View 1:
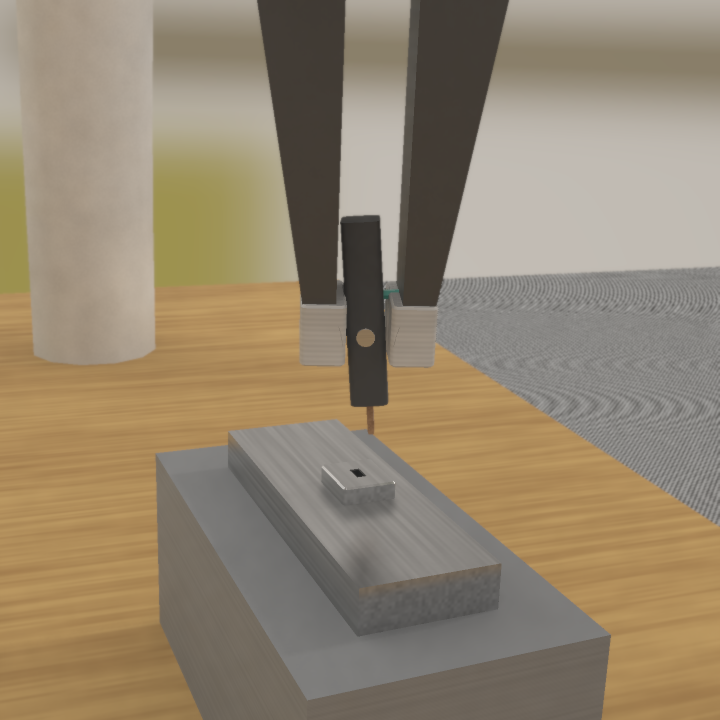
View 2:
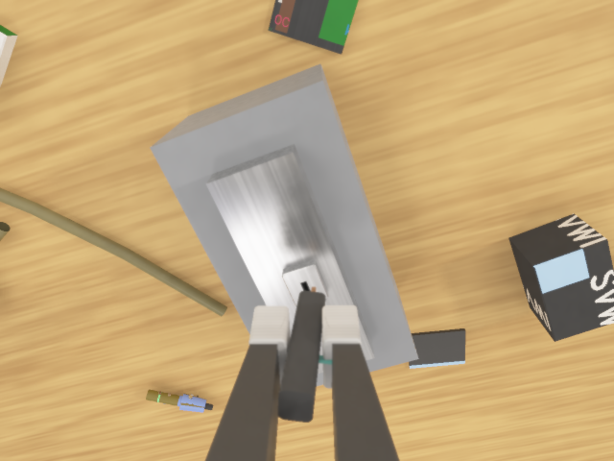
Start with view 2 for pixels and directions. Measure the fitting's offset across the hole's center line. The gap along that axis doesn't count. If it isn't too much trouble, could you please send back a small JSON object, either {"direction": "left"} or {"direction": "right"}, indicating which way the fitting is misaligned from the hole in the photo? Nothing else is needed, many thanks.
{"direction": "right"}
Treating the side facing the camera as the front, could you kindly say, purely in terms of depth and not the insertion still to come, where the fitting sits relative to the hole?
In front of it
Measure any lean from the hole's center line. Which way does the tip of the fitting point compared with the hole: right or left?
Right
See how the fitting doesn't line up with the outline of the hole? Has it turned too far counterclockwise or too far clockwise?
clockwise
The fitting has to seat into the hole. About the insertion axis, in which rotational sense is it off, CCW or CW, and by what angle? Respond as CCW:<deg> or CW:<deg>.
CW:24
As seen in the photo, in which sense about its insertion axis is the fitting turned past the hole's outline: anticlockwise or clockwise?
clockwise
